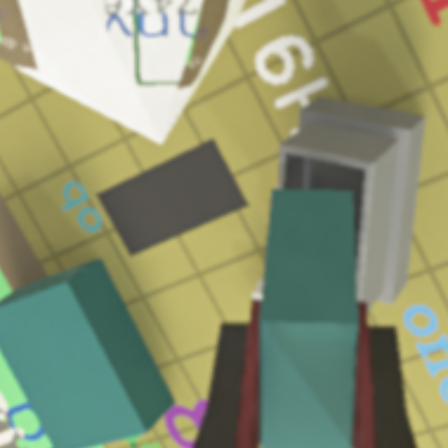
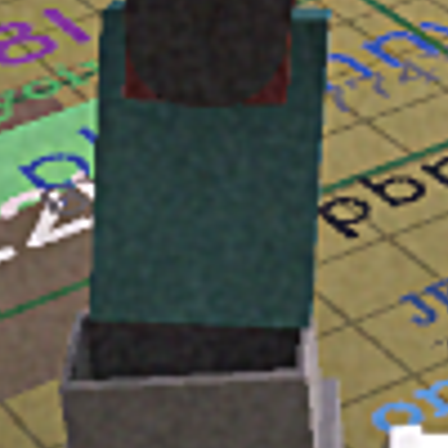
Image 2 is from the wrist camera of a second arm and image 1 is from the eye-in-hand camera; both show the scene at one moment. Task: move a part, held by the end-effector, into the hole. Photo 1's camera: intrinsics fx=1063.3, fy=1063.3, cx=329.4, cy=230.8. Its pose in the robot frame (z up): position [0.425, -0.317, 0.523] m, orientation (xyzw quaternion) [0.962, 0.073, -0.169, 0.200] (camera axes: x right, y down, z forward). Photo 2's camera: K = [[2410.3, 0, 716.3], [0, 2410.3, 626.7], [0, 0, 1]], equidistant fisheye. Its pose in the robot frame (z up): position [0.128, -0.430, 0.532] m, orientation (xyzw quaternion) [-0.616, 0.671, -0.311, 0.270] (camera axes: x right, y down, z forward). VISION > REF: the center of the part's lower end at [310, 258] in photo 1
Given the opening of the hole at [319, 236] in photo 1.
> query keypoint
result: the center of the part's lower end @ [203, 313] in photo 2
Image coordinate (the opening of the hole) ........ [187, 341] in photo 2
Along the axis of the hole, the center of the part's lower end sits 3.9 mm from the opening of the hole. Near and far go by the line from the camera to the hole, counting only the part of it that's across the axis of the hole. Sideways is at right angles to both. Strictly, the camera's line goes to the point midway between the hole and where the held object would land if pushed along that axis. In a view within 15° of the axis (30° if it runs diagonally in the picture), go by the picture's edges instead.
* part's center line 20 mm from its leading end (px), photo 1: [308, 327]
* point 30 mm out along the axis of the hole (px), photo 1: [245, 311]
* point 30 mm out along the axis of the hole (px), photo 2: [159, 126]
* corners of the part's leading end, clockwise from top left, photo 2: [101, 297], [313, 306], [311, 330], [89, 321]
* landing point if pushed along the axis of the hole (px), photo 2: [206, 340]
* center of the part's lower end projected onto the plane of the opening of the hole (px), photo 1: [318, 249]
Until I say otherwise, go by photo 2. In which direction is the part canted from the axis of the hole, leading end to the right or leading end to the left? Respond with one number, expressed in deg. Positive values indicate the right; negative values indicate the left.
-9
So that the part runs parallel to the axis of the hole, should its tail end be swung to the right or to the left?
left
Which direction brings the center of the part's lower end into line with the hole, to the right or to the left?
left
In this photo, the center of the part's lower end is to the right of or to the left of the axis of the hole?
right
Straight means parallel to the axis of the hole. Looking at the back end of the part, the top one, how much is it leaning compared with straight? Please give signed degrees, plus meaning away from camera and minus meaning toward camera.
+20°
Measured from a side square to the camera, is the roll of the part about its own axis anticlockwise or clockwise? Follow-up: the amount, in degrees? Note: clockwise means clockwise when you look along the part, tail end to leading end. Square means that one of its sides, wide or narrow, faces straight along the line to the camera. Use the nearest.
3° clockwise
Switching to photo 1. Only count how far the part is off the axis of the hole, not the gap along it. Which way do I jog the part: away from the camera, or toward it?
toward
